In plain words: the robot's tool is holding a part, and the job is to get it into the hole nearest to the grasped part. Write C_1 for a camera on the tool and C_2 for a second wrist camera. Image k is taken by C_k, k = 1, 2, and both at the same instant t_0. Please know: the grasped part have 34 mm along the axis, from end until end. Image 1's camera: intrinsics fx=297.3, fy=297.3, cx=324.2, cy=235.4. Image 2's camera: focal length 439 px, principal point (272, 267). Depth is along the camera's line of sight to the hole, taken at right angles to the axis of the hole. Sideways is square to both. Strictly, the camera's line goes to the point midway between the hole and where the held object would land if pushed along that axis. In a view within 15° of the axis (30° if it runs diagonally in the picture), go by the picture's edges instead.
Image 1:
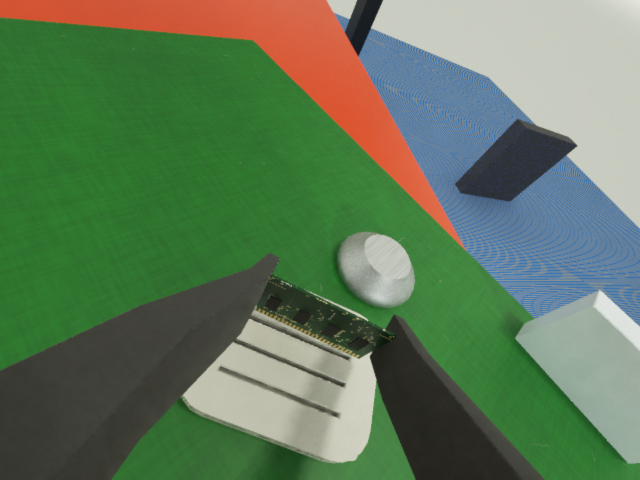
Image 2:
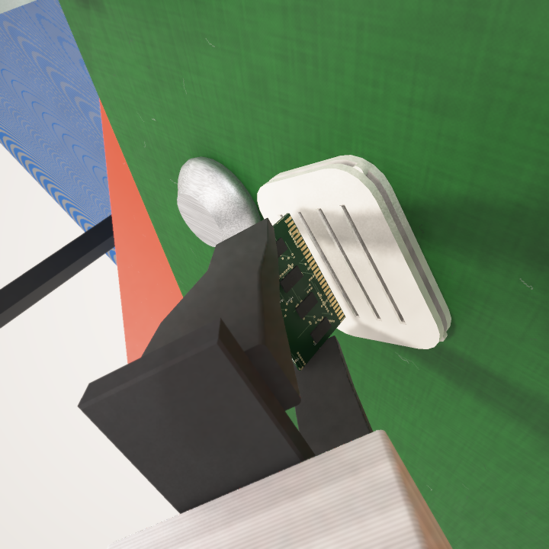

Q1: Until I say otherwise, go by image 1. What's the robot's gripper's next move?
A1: Swing the part's tail end 2° toward the top of the picture, pivoting on its leading end. Turn it 2° anticlockwise, as seen from its tail end. Move the part 3.3 mm to the left and 0.6 mm toward the bottom of the picture. Then slide it straight in.
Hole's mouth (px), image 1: (298, 336)
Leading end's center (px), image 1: (307, 333)
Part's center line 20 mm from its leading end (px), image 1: (322, 318)
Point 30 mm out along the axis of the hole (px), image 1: (320, 311)
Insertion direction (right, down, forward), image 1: [-0.37, 0.59, 0.72]
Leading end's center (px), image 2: (318, 267)
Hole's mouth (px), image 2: (329, 267)
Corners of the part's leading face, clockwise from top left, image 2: (287, 214), (290, 214), (345, 315), (342, 315)
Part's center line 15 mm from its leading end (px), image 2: (296, 289)
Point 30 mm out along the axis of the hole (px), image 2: (284, 312)
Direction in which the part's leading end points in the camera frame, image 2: [0.63, -0.61, 0.48]
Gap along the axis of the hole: 4.1 mm
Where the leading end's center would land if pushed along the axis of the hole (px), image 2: (323, 261)
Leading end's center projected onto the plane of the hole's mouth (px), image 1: (305, 336)
